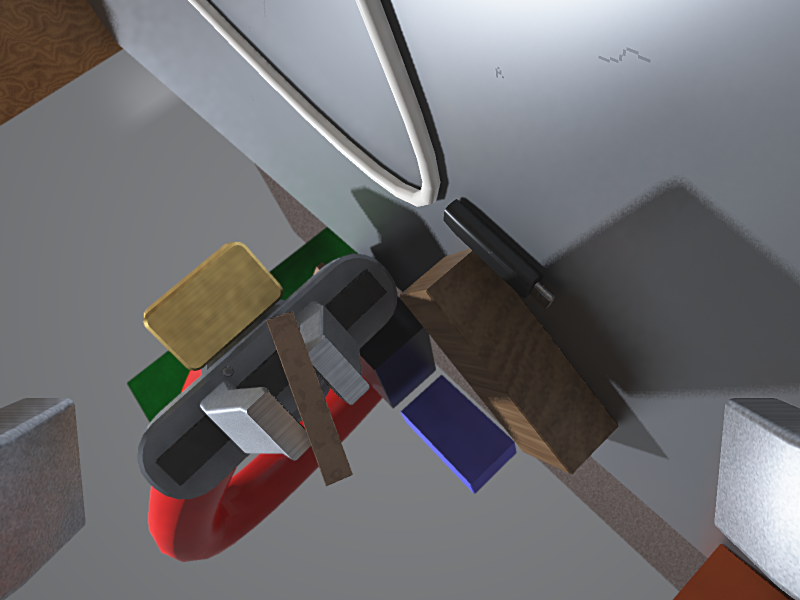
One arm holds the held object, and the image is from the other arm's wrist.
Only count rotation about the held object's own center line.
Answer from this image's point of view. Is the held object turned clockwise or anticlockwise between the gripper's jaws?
Clockwise
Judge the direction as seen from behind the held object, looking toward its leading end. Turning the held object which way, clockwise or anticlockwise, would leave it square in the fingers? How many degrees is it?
23 degrees clockwise
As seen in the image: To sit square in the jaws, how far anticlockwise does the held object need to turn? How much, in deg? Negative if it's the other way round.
+23
